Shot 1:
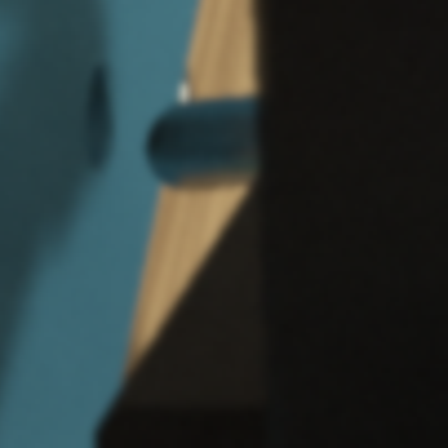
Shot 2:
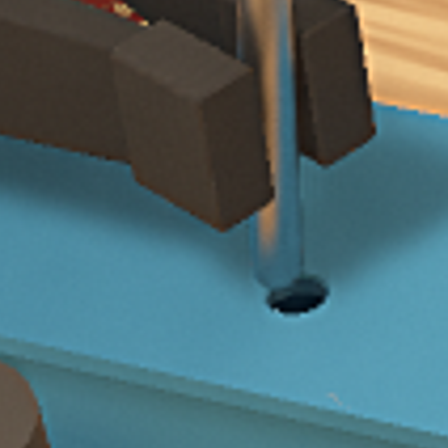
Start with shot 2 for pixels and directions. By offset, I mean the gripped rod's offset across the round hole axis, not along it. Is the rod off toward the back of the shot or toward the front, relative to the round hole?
Toward the front
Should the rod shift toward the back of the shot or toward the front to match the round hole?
Toward the back
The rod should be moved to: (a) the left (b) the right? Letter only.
b
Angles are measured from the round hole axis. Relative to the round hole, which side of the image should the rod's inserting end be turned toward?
Right
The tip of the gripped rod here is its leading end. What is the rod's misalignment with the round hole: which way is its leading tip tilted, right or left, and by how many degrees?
Left, 4 degrees
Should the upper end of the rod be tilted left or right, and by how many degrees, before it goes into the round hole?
Left, 4 degrees
